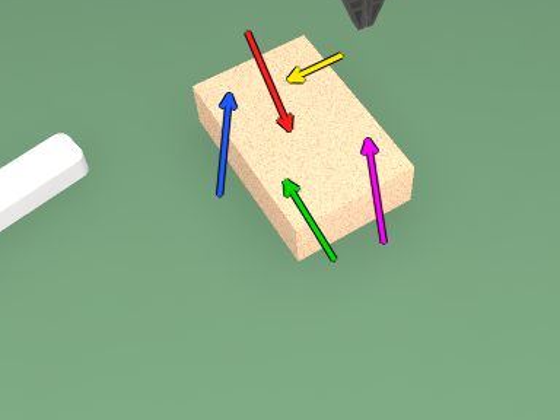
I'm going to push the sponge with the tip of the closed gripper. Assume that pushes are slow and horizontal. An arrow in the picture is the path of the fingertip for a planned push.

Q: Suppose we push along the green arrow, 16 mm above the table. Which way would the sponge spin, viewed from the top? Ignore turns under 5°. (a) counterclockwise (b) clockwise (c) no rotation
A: b
